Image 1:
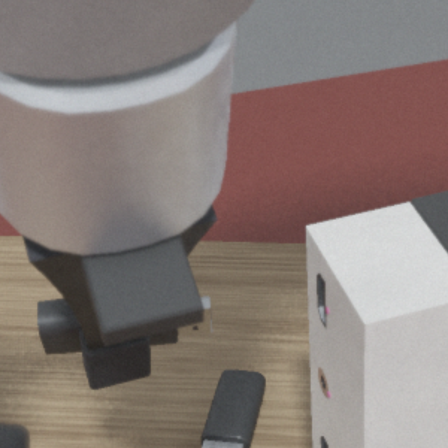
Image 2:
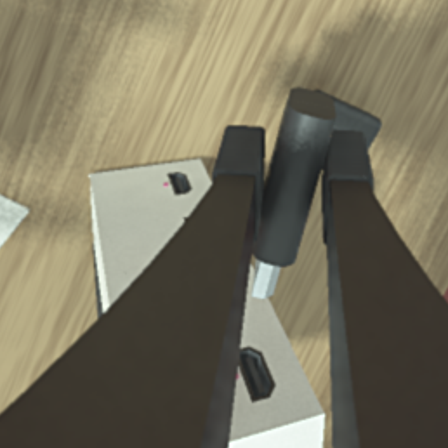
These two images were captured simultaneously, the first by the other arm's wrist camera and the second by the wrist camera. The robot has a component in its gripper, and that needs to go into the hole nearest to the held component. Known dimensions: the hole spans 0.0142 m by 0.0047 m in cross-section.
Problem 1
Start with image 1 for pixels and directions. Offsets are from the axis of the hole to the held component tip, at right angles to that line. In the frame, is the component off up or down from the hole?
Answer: up
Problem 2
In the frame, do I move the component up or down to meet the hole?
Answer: down
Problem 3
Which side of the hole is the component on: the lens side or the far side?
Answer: the lens side
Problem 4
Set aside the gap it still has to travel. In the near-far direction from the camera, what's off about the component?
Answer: It's too near the camera.
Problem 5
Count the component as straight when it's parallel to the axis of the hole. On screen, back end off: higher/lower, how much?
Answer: Higher, 9°
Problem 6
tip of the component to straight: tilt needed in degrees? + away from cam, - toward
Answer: +9°
